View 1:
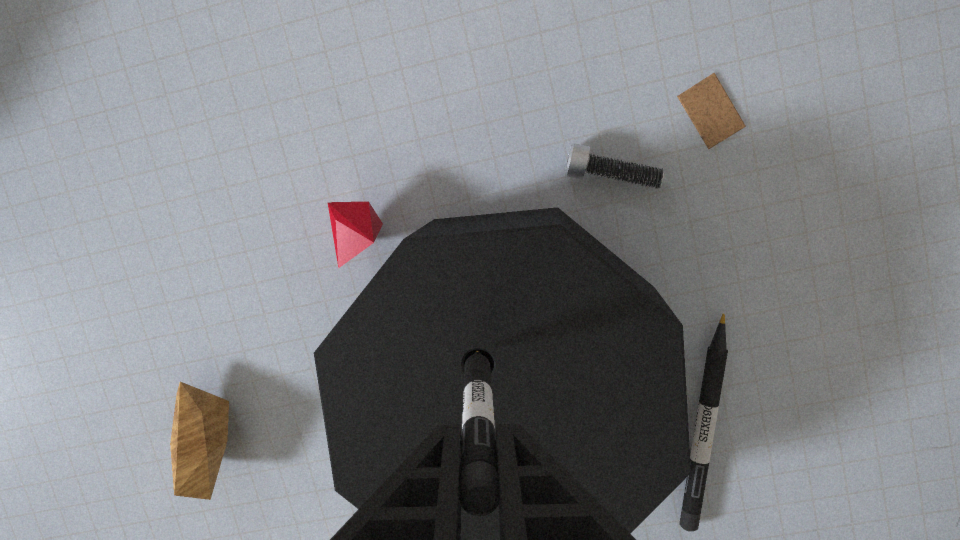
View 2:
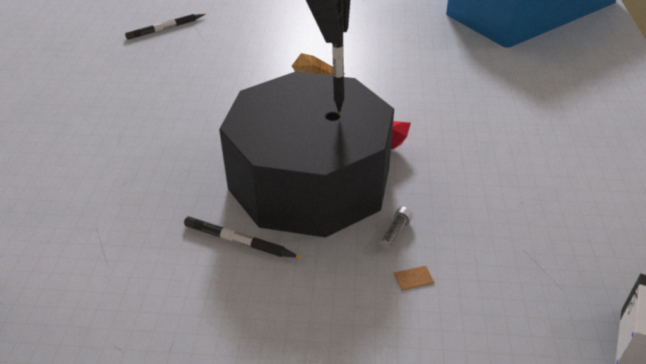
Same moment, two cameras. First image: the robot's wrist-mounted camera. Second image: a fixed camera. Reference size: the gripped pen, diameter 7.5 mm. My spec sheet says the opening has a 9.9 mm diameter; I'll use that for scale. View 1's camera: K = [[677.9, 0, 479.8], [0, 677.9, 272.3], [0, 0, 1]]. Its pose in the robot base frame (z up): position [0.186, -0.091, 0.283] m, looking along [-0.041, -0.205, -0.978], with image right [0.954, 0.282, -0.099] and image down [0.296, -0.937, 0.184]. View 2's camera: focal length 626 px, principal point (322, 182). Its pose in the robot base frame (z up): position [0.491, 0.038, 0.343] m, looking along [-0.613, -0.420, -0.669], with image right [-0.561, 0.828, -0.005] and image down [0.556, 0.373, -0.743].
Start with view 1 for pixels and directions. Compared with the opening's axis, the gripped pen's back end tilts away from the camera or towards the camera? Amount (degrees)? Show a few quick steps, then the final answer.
Leading end at (477, 352)
50 mm back along its center line: (478, 413)
If it were straight, that would be at (455, 413)
The difference has a component of 6.5 px towards the camera
At about 3.87 px/mm, that's 6.5 / 3.87 = 1.7 mm
Its back end leans asin(1.7 / 50) = 2° that way, so its leading end points away from the camera
So: Towards, 2°

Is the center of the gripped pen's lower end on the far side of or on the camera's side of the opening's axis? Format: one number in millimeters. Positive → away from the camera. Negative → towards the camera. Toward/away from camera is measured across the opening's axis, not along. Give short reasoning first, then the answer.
View 1: leading end at (477, 352), opening at (478, 364)
View 2: leading end at (339, 114), opening at (332, 116)
Let g be the gap along the axis, d the offset away from view 1's camera, and s the offset to the right in view 1
s ≈ -1.7 mm
In view 1 it looks -3.6 mm out along the axis: 0.33 g + 0.94 d + 0.01 s = -3.6
In view 2 it looks 1.1 mm out along the axis: 0.81 g + 0.33 d - 0.49 s = 1.1
Solving: g = 2.2 mm, d = -4.6 mm
So: -4.6

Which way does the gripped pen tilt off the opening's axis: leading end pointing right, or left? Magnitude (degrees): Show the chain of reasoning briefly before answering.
Leading end at (477, 352)
50 mm back along its center line: (478, 413)
If it were straight, that would be at (455, 413)
The difference has a component of 21.3 px right
At about 4.14 px/mm, that's 21.3 / 4.14 = 5.1 mm
Its back end leans asin(5.1 / 50) = 6° that way, so its leading end points left
So: Left, 6°
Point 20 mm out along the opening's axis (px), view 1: (471, 386)
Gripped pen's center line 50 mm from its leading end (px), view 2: (338, 57)
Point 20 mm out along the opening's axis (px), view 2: (332, 92)
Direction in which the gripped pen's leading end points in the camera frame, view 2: [0.04, 0.67, 0.74]
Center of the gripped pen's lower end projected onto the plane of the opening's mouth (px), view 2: (339, 117)
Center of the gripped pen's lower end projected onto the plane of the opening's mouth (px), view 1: (477, 349)
